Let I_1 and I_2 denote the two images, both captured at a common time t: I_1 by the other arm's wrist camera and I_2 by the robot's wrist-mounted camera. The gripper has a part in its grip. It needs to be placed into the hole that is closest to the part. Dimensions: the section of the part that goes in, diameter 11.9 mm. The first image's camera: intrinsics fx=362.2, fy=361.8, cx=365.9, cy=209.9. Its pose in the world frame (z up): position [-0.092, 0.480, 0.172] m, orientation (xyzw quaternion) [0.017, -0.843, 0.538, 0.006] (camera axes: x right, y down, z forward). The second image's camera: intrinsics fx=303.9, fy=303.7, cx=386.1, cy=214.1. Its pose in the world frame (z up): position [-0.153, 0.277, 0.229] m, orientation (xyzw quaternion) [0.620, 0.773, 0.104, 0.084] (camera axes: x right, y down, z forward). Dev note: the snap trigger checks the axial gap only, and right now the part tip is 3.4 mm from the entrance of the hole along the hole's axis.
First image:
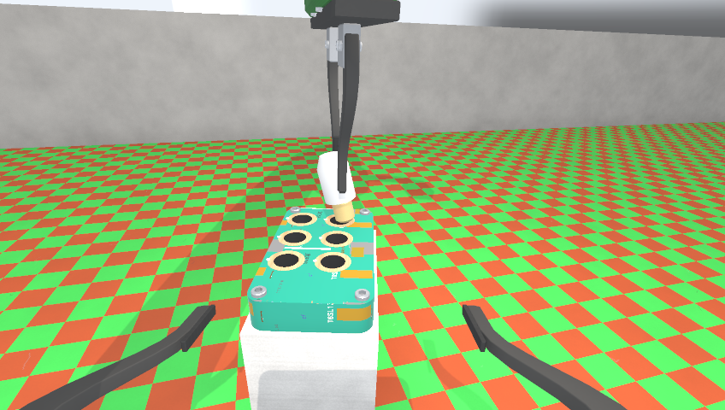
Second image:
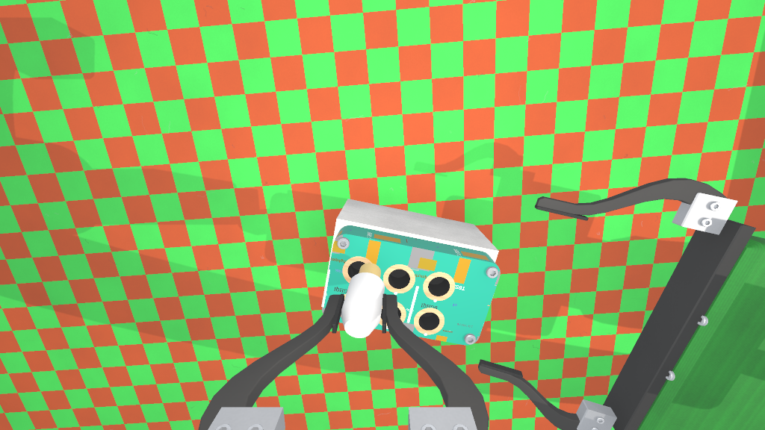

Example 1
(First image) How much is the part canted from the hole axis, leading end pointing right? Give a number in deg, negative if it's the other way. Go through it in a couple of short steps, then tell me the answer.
Leading end at (345,220)
30 mm back along its center line: (334,173)
If it were straight, that would be at (346,172)
The difference has a component of 11.9 px left
At about 1.76 px/mm, that's 11.9 / 1.76 = 6.8 mm
Its rear end leans asin(6.8 / 30) = 13° that way, so its leading end points right
Answer: +13

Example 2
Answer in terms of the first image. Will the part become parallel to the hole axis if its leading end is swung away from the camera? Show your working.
If it were straight, the part would be seen about 64° from end-on
It's seen about 68° from end-on
Its rear end leans 68 - 64 = 4° away from the camera, so its leading end points toward the camera
Answer: Yes

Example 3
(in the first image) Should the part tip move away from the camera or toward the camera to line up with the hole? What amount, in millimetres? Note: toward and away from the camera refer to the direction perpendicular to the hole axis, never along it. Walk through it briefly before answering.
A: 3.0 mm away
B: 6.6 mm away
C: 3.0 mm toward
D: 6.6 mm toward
The first image: leading end at (345,220), hole at (339,220)
The second image: leading end at (370,269), hole at (358,271)
Let g be the gap along the axis, d the offset away from the first image's camera, and s the offset to the right in the first image
s ≈ 3.7 mm
In the first image it looks 0.1 mm out along the axis: 0.89 g + 0.45 d = 0.1
In the second image it looks 6.4 mm across the axis (right is positive): -1.0 d - 0.06 s = 6.4
Solving: g = 3.5 mm, d = -6.6 mm
Answer: B
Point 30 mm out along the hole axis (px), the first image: (339,174)
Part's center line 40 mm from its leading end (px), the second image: (358,326)
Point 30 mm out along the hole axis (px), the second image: (353,299)
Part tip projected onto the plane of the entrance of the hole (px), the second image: (371,266)
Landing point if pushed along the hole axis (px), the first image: (345,225)

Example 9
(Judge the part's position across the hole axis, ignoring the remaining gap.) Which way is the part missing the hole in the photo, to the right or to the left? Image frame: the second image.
It's missing it to the right.

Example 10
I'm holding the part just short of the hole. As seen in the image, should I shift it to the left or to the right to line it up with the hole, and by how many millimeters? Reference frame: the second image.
To the left, 6.5 mm

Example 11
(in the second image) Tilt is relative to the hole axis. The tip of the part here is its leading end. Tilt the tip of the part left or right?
Left
